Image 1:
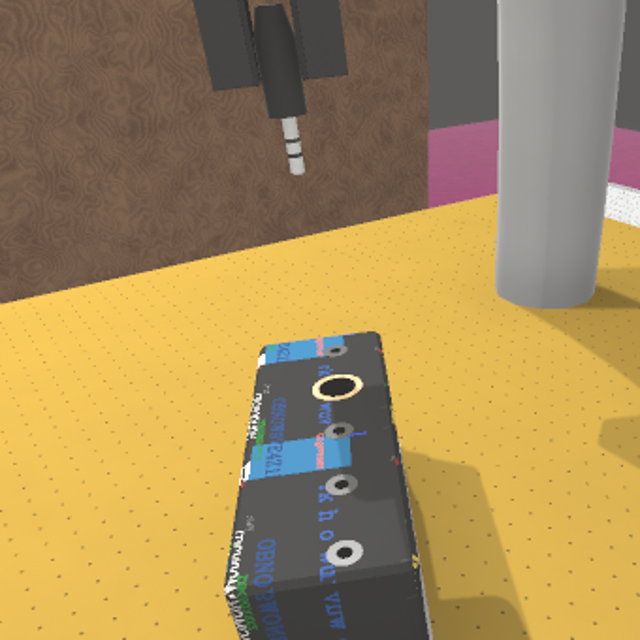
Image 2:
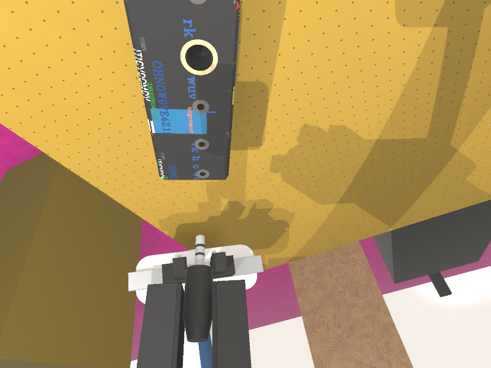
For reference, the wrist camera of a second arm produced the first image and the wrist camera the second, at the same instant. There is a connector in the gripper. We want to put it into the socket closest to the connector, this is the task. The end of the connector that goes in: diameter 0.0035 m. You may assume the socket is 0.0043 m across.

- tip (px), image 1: (298, 173)
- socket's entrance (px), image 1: (339, 430)
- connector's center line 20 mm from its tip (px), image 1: (283, 87)
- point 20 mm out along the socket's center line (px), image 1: (329, 376)
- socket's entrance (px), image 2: (200, 106)
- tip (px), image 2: (200, 236)
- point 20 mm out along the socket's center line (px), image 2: (199, 130)
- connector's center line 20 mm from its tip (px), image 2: (199, 286)
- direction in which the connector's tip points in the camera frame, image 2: [-0.07, -0.77, 0.63]
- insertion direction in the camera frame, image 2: [-0.07, -0.77, 0.63]
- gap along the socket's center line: 80.3 mm
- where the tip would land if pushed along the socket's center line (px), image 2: (203, 110)
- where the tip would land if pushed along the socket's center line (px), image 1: (344, 433)
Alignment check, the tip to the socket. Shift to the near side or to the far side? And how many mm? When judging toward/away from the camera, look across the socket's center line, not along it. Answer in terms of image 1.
2.1 mm to the far side
